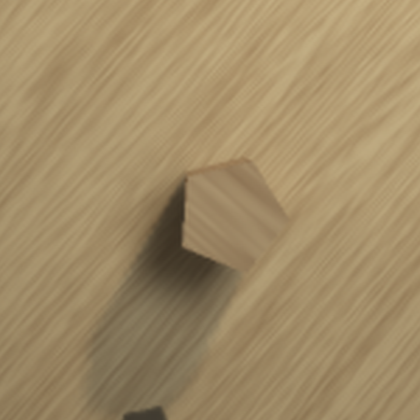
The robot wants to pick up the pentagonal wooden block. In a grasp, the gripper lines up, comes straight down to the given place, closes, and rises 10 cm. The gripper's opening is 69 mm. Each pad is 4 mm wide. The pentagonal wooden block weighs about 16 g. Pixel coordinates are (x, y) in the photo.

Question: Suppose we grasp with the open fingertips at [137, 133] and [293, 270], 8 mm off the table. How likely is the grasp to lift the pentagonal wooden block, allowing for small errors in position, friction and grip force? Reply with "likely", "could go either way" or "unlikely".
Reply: likely
